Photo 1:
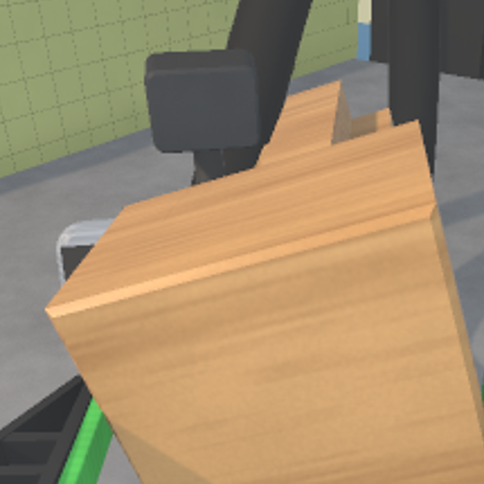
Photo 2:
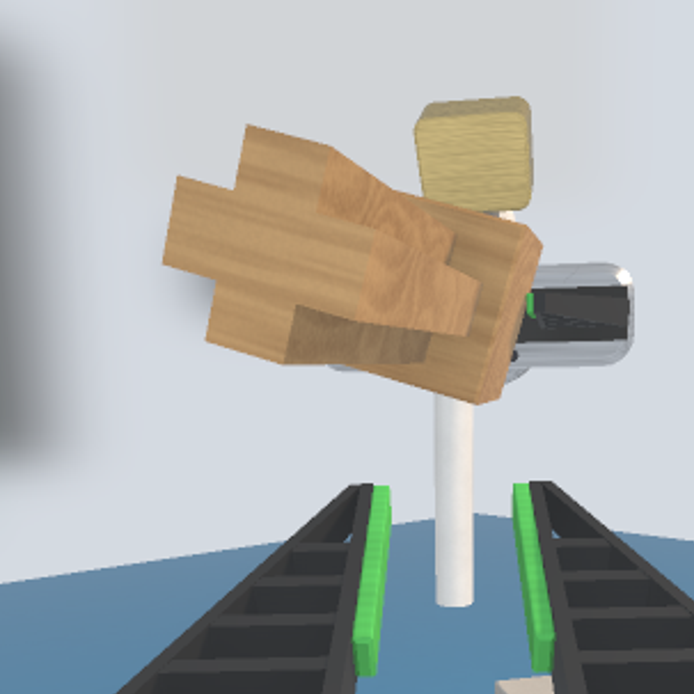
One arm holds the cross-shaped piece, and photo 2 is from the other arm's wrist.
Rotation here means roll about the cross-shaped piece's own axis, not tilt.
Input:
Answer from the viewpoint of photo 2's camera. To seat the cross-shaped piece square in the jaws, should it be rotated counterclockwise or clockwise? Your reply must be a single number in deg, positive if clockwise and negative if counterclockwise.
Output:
-17
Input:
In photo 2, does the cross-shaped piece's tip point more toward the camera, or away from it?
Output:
Toward
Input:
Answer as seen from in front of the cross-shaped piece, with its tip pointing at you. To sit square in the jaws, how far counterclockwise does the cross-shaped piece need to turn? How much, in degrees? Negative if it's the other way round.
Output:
17
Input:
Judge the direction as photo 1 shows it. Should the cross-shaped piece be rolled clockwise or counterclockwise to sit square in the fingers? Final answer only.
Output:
Clockwise
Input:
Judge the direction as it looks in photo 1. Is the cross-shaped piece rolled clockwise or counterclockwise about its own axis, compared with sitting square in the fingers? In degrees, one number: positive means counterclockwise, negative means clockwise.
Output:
17
